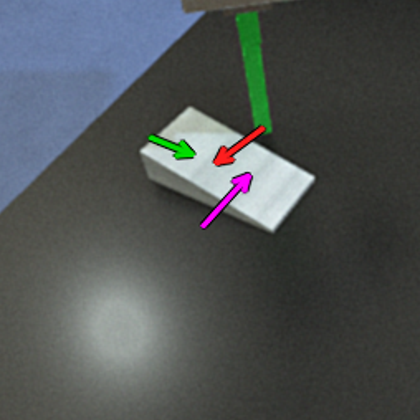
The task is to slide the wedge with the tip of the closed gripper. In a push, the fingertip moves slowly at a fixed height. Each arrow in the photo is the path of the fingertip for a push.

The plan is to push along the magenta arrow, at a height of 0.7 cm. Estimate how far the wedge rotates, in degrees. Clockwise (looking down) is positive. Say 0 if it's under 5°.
-40
